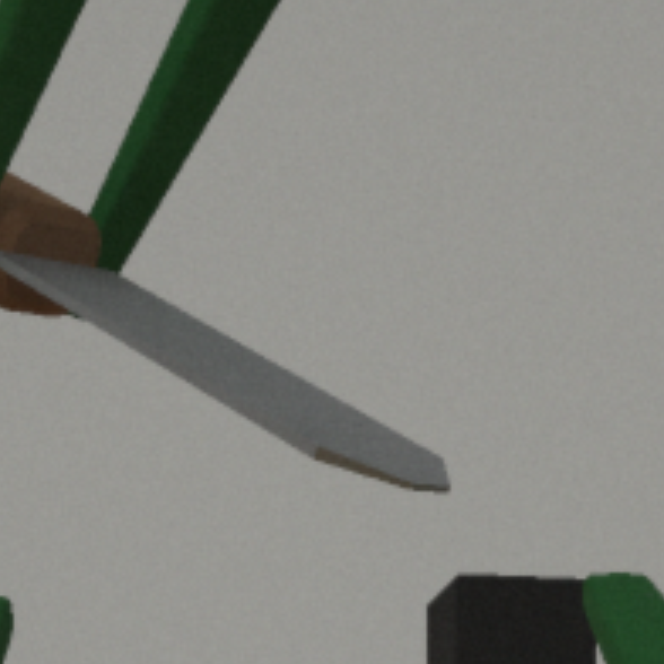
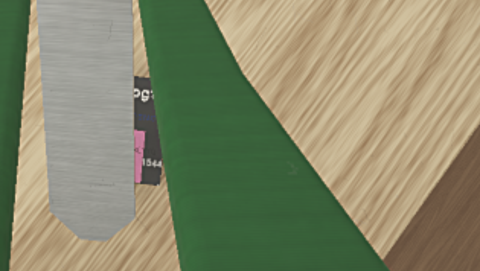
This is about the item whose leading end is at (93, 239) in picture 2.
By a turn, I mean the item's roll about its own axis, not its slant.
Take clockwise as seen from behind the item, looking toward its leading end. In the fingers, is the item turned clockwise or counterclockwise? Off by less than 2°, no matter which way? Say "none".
clockwise
